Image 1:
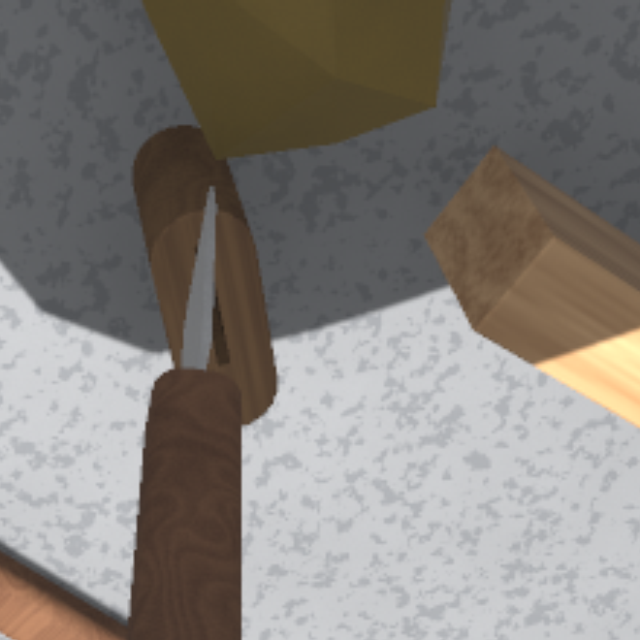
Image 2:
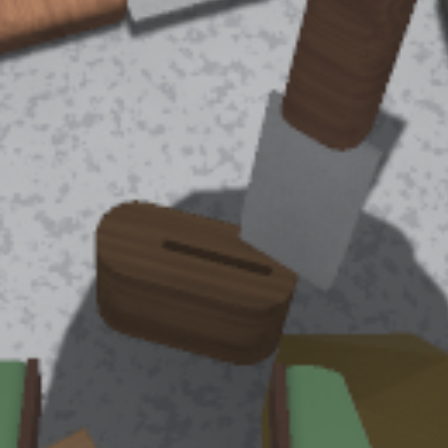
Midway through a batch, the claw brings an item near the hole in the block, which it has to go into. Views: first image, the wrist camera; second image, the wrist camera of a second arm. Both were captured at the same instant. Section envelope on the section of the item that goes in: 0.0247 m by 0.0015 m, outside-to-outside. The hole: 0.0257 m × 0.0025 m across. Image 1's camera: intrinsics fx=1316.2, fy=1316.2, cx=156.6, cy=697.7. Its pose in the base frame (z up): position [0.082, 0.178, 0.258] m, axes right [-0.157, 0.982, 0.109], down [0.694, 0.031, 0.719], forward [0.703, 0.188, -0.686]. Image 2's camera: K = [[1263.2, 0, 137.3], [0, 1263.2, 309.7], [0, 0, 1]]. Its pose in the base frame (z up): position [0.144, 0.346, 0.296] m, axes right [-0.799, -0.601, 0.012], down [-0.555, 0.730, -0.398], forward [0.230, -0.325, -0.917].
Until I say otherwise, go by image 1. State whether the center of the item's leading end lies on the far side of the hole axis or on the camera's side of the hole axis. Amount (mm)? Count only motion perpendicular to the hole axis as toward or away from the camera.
15.0 mm to the camera's side

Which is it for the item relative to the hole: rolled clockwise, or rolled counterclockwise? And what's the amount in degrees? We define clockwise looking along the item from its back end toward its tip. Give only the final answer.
20° clockwise

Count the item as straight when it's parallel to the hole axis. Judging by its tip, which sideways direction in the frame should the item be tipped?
Left

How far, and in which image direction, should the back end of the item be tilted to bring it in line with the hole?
9° to the right

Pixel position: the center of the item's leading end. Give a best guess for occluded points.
[200, 248]

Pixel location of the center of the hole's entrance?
[212, 307]

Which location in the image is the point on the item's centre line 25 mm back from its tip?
[196, 325]

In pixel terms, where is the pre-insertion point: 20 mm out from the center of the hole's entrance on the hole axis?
[228, 365]

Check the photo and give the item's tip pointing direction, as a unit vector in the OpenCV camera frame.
[0.05, -0.74, 0.67]

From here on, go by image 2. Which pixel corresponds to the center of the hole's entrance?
[216, 257]

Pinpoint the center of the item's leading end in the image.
[283, 263]

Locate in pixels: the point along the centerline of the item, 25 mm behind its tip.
[303, 196]

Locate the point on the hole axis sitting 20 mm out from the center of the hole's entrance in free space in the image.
[223, 216]

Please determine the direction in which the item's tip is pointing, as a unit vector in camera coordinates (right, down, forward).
[-0.07, 0.53, 0.85]

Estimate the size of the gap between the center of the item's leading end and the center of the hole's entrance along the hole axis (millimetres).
5.1

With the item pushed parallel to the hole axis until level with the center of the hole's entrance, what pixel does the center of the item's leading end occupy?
[281, 273]

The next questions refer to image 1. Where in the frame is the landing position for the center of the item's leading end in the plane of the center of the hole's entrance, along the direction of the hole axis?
[196, 234]

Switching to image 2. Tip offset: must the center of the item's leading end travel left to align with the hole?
yes

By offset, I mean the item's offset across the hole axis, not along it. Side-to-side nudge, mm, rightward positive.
-15.0 mm
